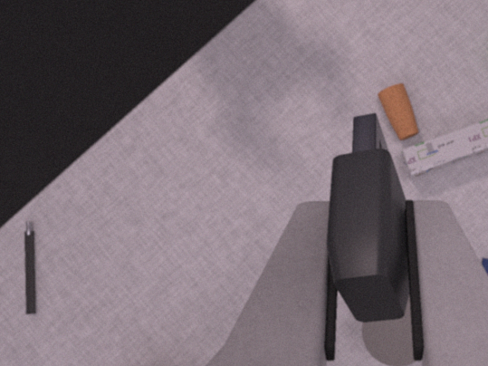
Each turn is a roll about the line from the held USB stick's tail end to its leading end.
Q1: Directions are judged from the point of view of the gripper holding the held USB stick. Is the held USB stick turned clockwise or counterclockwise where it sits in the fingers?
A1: Counterclockwise
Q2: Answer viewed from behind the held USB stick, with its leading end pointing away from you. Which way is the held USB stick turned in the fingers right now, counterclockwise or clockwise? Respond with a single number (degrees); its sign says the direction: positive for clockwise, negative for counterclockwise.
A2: -14
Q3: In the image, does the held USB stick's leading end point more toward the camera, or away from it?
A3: Away
